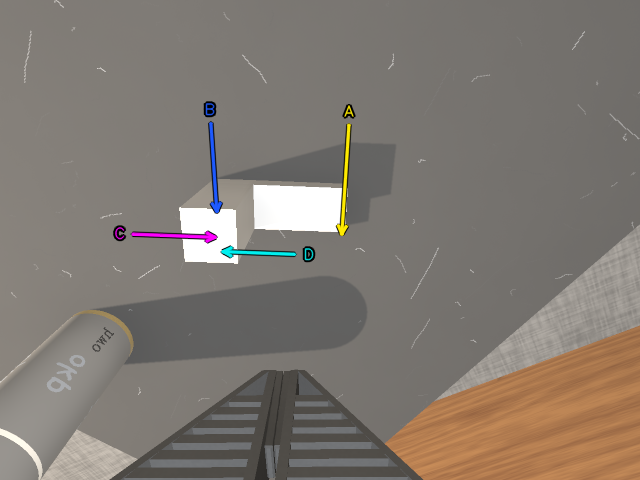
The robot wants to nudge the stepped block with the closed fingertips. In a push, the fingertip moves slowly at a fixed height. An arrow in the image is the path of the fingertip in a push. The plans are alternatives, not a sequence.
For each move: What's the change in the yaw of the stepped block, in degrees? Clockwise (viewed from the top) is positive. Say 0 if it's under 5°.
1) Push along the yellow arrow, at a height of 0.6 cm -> 32
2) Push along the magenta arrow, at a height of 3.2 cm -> -14
